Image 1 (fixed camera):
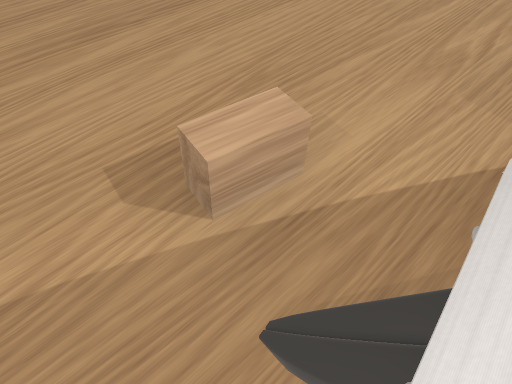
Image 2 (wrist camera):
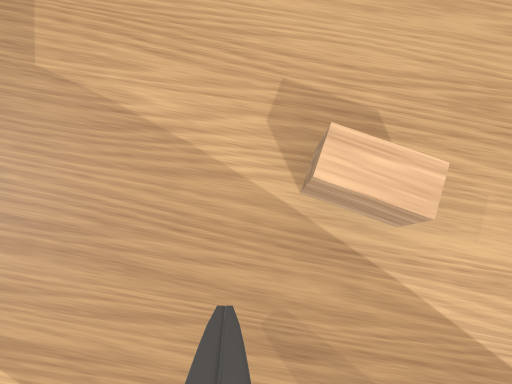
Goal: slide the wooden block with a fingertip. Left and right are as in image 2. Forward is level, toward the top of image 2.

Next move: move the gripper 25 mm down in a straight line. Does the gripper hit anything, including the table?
Yes
